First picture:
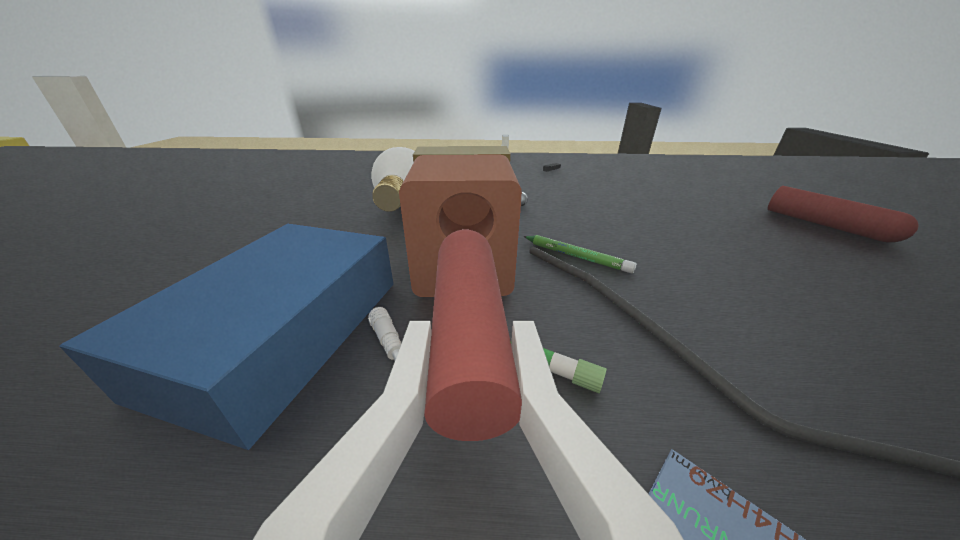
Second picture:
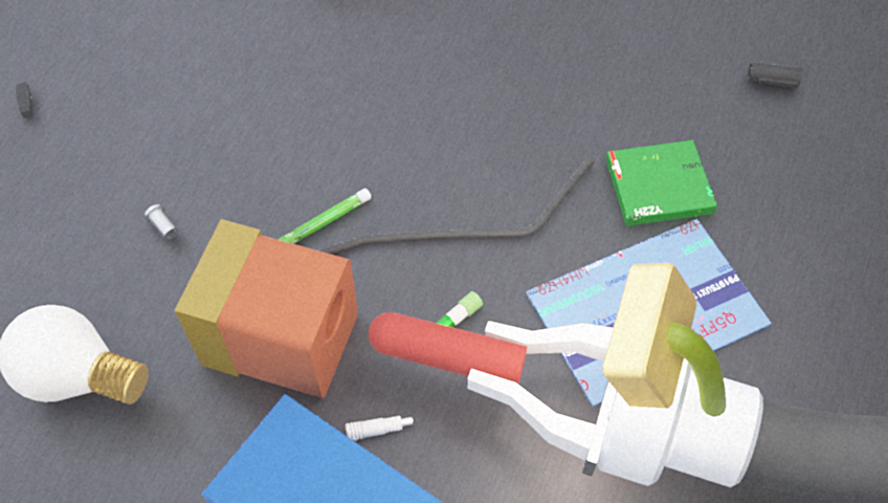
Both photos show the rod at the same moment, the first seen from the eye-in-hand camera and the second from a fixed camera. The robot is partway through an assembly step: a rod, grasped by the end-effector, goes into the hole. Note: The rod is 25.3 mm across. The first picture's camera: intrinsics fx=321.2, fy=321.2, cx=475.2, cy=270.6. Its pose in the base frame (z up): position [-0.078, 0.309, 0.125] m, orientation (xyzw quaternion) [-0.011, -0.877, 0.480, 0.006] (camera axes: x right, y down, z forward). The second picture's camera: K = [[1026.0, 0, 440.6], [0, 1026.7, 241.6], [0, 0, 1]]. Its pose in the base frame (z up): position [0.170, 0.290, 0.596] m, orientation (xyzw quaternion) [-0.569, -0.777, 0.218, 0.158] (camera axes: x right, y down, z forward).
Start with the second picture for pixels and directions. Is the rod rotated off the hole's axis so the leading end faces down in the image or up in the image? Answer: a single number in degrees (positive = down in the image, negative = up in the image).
2
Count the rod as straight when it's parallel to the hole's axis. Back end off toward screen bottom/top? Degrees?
Toward screen top, 2°
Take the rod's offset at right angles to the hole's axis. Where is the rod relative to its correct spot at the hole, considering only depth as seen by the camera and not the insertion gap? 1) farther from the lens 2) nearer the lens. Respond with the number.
1
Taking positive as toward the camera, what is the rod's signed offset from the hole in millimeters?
-1.9 mm
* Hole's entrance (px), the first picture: (466,221)
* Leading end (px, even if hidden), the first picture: (464,244)
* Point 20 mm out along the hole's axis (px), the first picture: (466,238)
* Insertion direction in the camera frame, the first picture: [-0.02, -0.54, 0.84]
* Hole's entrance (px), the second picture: (335,315)
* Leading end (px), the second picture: (369,328)
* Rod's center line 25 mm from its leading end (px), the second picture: (410,338)
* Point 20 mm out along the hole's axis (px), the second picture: (367,324)
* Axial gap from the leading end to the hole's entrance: 21.9 mm
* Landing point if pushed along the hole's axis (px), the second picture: (335,318)
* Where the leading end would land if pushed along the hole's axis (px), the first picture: (464,225)
